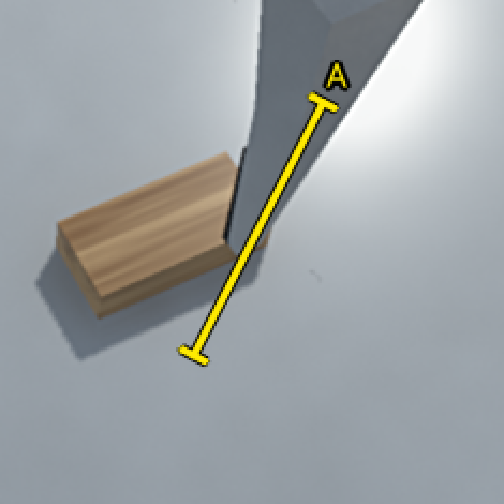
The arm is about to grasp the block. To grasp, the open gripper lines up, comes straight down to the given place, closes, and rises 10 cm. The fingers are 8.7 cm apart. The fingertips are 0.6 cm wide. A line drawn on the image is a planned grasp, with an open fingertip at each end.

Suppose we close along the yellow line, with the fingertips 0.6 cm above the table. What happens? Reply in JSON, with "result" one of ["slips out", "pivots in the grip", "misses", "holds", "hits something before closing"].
{"result": "slips out"}
